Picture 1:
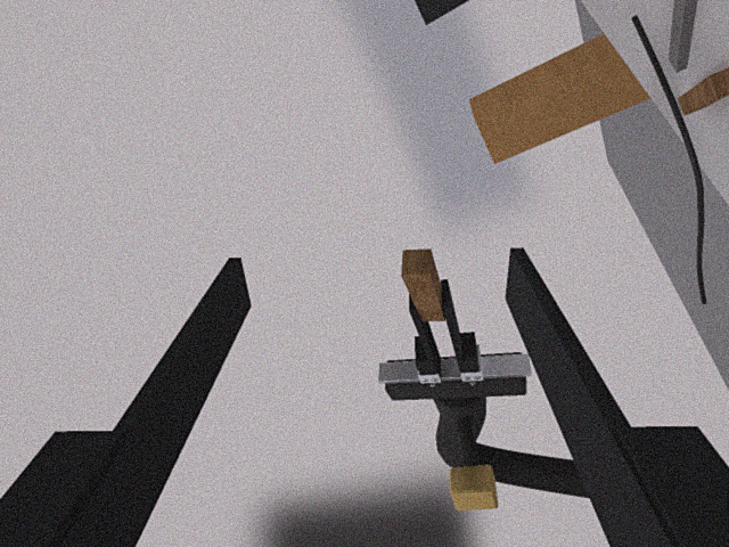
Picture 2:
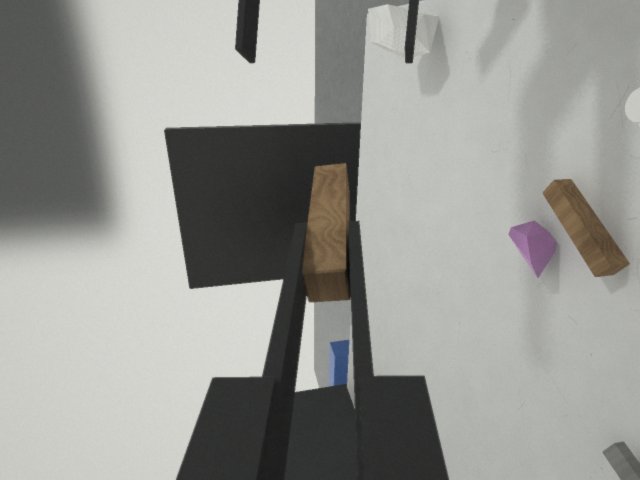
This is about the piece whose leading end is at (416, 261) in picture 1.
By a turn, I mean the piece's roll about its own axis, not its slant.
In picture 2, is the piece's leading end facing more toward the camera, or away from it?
away

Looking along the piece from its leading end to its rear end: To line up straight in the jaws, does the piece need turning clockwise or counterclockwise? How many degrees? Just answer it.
counterclockwise, 5°

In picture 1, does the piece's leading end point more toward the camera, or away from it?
toward
